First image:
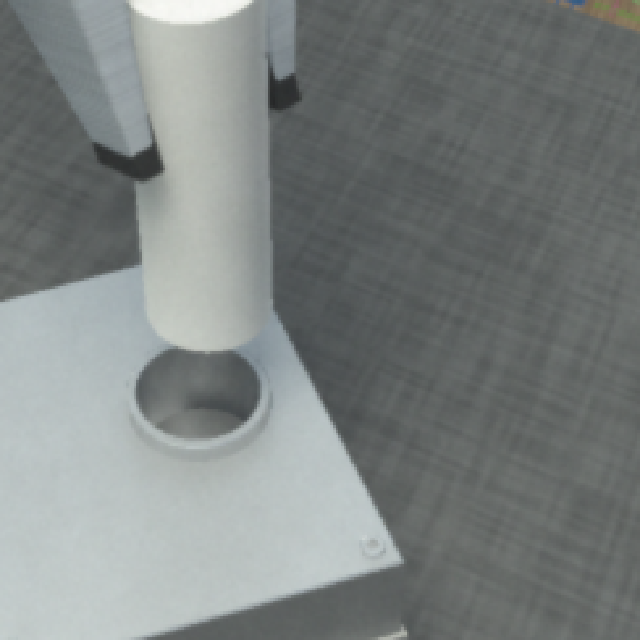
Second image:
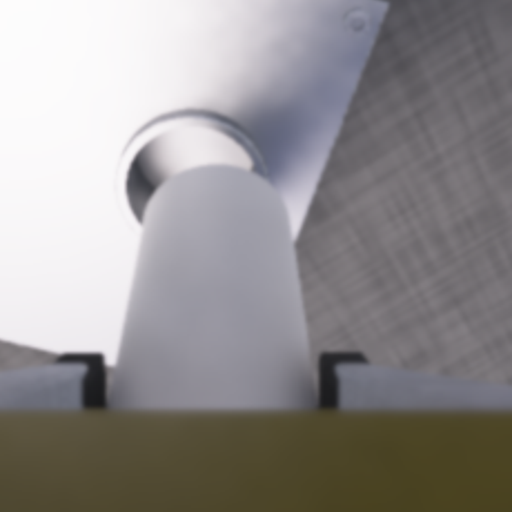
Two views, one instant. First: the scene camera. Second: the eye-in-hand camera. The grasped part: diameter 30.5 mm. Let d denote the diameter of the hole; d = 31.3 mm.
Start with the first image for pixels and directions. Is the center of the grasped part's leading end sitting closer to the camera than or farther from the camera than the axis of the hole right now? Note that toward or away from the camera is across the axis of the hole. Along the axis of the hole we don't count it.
Farther
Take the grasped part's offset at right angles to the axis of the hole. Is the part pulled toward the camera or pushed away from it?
pushed
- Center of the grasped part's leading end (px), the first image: (208, 304)
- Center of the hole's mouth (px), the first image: (197, 390)
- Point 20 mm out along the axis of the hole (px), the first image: (194, 336)
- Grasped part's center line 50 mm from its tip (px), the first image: (200, 152)
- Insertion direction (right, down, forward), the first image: [0.10, 0.74, 0.66]
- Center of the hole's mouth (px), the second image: (191, 190)
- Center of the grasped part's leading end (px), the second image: (216, 232)
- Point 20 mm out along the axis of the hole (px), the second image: (188, 230)
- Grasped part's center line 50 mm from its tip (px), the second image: (213, 387)
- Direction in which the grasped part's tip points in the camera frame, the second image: [0.00, -0.49, 0.87]
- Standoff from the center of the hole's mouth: 25 mm
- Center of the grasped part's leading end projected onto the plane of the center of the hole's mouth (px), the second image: (217, 181)
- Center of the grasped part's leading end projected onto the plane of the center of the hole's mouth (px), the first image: (212, 373)
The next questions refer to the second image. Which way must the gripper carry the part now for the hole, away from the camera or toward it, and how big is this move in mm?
Away from the camera, 3 mm.
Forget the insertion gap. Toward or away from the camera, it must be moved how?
Away from the camera
